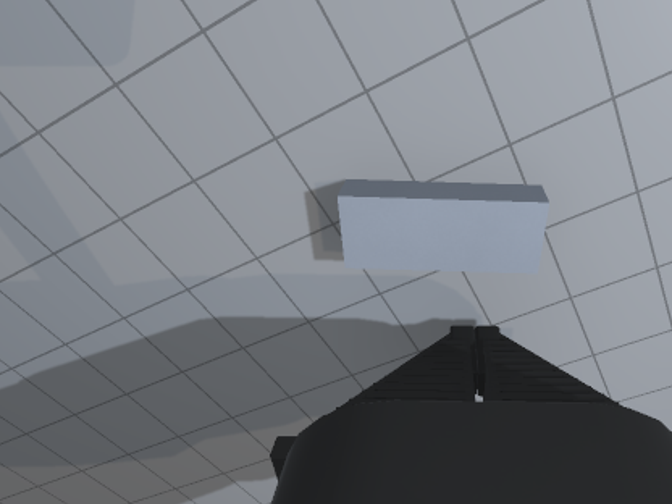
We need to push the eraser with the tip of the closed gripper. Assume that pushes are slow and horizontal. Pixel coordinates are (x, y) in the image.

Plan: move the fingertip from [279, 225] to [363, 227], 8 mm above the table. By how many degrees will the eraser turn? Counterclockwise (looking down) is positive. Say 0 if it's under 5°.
0
